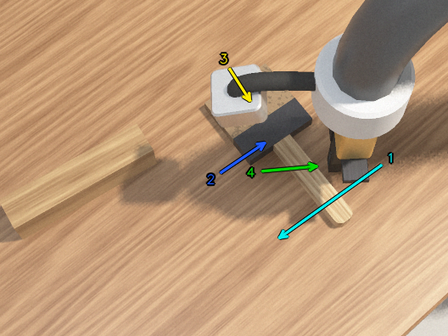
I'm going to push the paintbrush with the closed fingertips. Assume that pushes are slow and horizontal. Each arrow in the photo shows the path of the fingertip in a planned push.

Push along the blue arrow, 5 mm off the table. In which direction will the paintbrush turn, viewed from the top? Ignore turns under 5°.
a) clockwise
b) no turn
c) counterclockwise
b
